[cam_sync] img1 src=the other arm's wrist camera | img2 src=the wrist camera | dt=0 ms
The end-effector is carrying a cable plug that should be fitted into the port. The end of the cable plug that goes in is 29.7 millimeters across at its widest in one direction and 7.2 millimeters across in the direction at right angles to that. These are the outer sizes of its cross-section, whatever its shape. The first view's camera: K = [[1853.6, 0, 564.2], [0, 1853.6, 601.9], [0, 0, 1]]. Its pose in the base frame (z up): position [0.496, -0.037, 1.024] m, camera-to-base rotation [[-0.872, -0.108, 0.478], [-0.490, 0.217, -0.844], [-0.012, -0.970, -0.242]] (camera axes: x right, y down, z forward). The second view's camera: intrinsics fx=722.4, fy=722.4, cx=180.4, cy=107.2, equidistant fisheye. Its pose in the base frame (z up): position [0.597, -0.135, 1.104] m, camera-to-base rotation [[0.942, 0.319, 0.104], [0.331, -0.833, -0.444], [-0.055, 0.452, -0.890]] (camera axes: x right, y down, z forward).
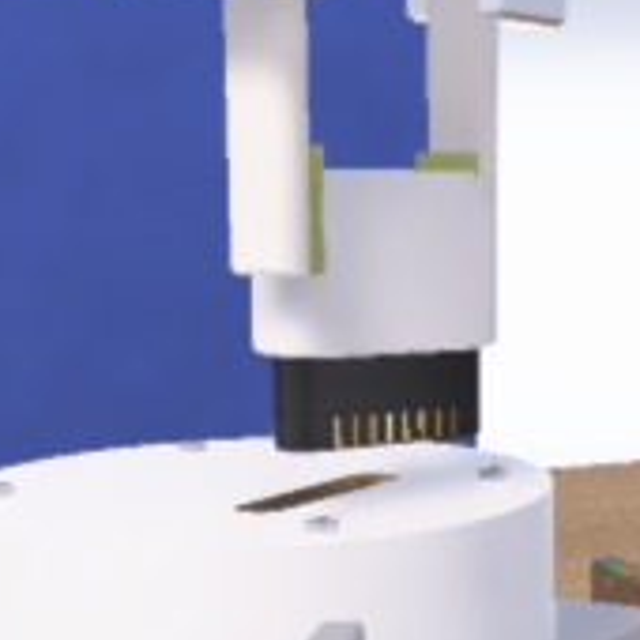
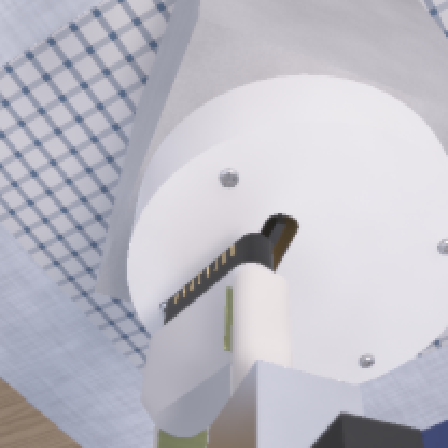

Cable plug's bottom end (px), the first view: (380,442)
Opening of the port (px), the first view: (318,491)
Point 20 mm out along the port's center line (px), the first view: (311,337)
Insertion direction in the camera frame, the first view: [0.01, 0.97, 0.24]
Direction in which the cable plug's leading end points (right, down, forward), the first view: [-0.01, 0.98, 0.22]
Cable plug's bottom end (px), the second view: (217,276)
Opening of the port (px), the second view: (259,266)
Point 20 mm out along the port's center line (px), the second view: (263,329)
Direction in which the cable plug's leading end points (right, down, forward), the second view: [0.07, -0.48, 0.88]
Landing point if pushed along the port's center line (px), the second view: (217,255)
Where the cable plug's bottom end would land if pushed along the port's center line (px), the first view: (382,497)
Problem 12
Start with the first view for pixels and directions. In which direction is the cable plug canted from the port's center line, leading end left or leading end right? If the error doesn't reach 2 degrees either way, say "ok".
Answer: ok
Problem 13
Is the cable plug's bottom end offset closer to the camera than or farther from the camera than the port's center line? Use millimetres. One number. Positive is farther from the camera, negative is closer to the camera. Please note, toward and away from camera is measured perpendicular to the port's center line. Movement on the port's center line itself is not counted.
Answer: -5.4
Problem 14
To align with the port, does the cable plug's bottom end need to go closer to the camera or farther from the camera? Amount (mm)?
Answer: Farther, 5.4 mm
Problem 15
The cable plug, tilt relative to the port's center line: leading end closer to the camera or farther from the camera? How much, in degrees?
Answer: Closer, 1 degree
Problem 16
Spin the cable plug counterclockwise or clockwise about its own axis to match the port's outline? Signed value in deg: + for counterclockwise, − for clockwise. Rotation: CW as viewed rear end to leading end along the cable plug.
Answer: +20
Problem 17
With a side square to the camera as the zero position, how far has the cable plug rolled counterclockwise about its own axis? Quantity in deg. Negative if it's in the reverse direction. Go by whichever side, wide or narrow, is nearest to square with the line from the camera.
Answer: +35
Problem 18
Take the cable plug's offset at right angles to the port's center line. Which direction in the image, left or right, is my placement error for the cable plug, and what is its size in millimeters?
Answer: Right, 8.1 mm
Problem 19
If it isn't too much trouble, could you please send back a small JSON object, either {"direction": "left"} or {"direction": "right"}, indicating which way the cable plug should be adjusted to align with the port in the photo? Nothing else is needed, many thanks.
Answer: {"direction": "left"}
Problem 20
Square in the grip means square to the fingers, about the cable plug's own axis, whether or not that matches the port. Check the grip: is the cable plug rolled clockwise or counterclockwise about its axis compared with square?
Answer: Clockwise
